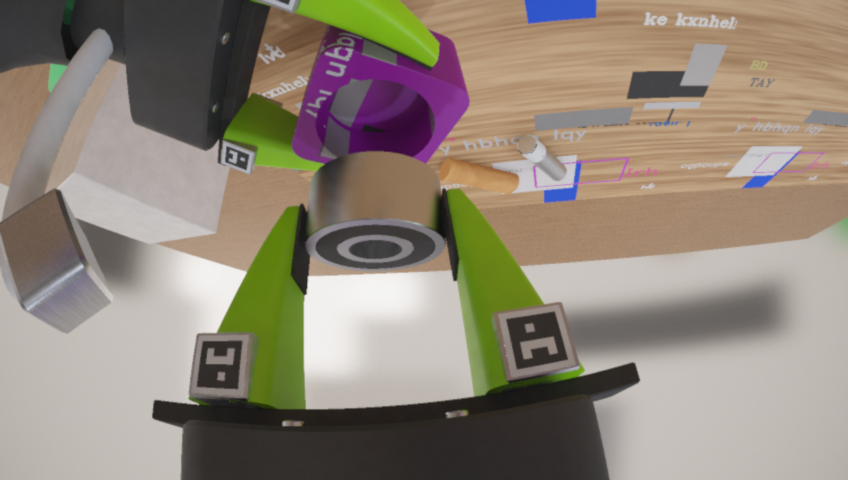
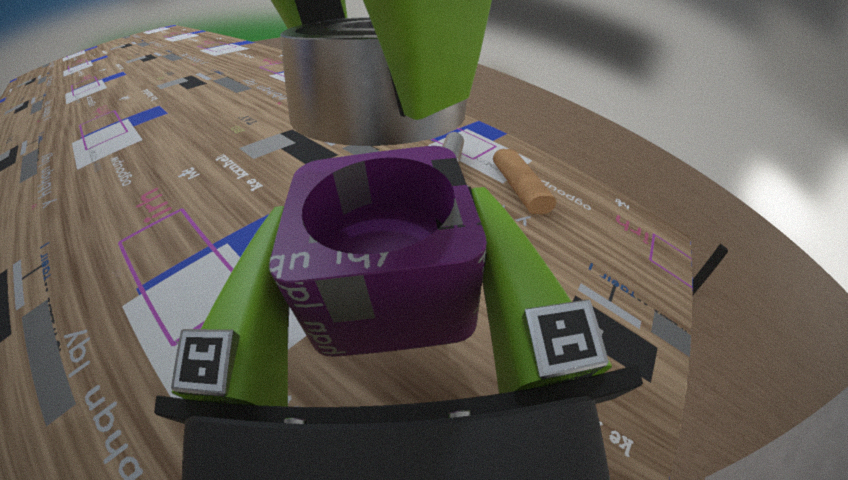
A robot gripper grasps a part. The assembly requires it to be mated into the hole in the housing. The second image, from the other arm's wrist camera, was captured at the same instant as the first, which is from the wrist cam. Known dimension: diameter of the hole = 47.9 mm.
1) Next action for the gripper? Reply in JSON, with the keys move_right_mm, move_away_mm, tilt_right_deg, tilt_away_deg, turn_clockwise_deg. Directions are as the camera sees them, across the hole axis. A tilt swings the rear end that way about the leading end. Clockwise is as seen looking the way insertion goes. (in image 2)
{"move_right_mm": -4.0, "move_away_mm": -1.7, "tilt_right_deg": -6, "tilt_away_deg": -2, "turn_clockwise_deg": 0}
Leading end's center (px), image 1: [375, 190]
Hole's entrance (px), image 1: [375, 127]
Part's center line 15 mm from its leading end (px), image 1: [375, 228]
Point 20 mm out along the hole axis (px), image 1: [374, 165]
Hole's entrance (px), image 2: [376, 197]
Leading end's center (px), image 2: [377, 108]
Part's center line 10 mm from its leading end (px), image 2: [377, 72]
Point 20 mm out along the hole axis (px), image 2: [367, 140]
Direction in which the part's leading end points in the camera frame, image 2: [-0.05, 0.75, 0.65]
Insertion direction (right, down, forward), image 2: [0.05, 0.71, 0.70]
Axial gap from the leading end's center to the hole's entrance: 28.5 mm
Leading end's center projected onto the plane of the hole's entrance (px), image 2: [388, 192]
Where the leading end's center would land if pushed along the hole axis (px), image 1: [376, 135]
